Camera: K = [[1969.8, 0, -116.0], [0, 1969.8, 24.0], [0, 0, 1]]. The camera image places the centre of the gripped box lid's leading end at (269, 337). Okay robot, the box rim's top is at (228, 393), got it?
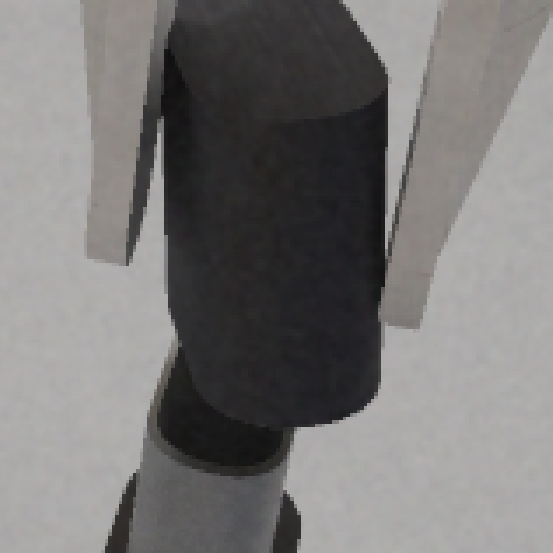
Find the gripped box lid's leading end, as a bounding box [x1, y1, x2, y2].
[167, 257, 379, 430]

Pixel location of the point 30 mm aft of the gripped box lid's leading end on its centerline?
(268, 61)

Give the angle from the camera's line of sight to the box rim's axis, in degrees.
53 degrees

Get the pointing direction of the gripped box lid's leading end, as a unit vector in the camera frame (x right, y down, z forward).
[0.09, 0.90, 0.43]

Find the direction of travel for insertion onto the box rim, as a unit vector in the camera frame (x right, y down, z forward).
[-0.06, 0.88, 0.46]

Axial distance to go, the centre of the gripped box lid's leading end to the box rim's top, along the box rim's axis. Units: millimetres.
8 mm

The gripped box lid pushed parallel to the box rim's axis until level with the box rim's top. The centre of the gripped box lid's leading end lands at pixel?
(258, 400)

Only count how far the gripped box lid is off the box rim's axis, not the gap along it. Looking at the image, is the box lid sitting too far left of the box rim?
No

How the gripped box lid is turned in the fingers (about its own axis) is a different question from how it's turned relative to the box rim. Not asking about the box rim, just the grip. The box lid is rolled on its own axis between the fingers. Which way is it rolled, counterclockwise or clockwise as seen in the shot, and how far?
Counterclockwise, 21°

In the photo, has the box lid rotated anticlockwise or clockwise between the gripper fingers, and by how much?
It has rotated 21° anticlockwise between the fingers.

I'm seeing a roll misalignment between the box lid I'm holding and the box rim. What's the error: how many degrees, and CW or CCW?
22° CCW

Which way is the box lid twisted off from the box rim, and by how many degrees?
Counterclockwise, 22°

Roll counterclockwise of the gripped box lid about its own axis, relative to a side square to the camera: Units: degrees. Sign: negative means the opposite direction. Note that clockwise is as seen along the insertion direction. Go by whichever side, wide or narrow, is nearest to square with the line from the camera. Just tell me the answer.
13

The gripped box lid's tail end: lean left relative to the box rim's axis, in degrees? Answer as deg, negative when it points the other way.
9

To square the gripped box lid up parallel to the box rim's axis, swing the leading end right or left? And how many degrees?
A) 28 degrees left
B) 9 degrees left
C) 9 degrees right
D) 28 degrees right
B
